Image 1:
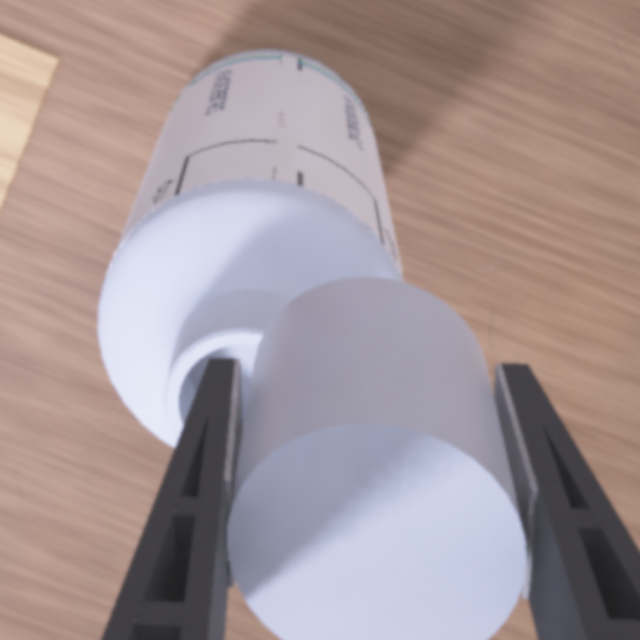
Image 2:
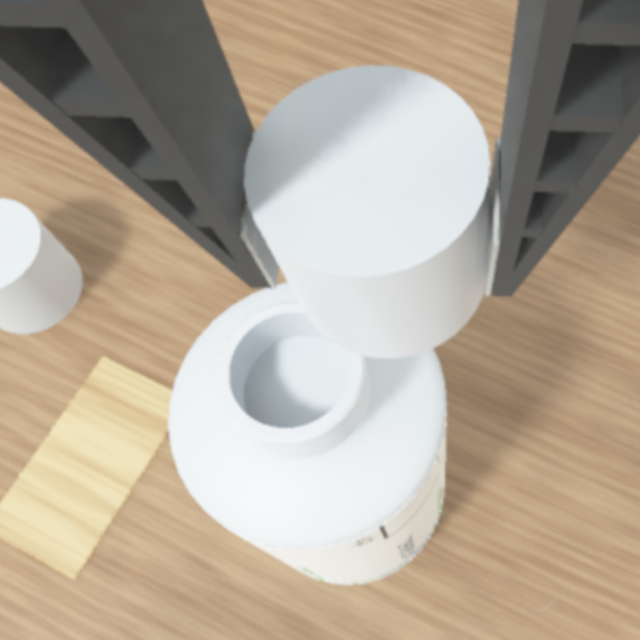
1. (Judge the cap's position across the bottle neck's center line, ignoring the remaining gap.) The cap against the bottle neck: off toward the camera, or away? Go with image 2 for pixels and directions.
away
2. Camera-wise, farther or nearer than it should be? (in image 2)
Farther
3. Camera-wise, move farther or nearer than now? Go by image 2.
Nearer
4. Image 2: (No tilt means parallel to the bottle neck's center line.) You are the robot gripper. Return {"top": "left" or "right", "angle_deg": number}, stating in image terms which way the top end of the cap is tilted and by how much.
{"top": "left", "angle_deg": 3.1}
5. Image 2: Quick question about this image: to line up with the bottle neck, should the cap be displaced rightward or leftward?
It should be displaced leftward.
